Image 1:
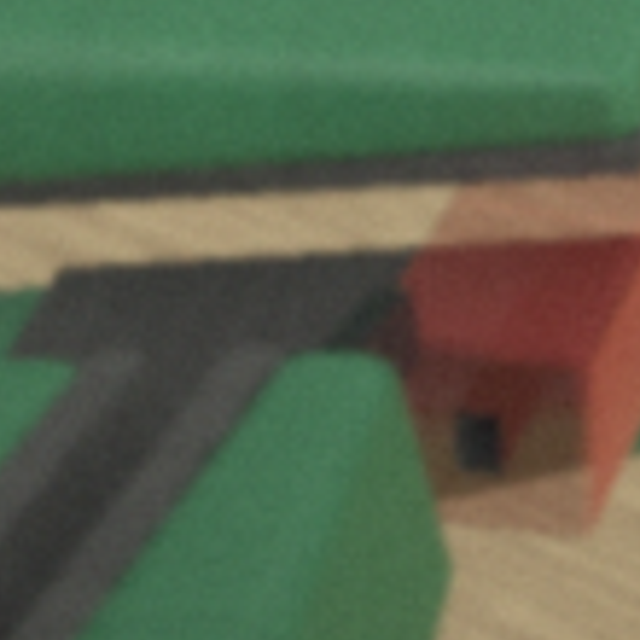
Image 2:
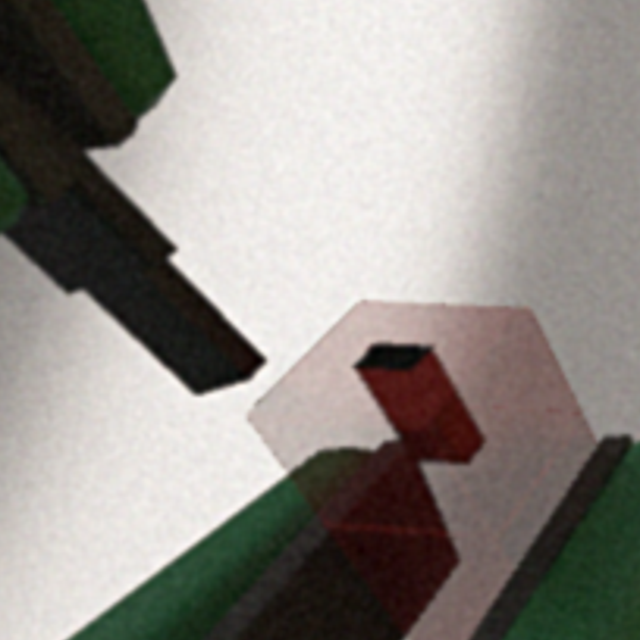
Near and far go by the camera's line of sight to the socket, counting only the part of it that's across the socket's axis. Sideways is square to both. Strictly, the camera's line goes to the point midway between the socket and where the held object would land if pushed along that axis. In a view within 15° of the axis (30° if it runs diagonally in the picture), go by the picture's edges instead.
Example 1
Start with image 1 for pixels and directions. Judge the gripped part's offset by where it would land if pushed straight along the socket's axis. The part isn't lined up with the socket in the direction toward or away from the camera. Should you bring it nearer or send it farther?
Farther
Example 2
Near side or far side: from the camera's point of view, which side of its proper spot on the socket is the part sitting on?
Near side
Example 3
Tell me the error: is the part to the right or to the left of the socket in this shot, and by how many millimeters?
To the left, 6 millimeters
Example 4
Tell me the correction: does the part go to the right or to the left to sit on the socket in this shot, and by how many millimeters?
To the right, 6 millimeters
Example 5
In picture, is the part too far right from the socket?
No
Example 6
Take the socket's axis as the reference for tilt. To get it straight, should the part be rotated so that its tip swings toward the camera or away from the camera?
Toward the camera
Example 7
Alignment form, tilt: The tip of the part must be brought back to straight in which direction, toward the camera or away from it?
The tip must be brought back 13° toward the camera.
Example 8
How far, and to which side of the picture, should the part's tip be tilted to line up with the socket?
6° to the left
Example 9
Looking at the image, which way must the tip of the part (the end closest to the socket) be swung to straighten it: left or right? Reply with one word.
left
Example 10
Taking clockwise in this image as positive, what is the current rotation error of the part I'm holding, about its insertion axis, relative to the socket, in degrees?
-11°
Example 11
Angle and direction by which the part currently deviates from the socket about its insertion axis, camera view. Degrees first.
11° counterclockwise
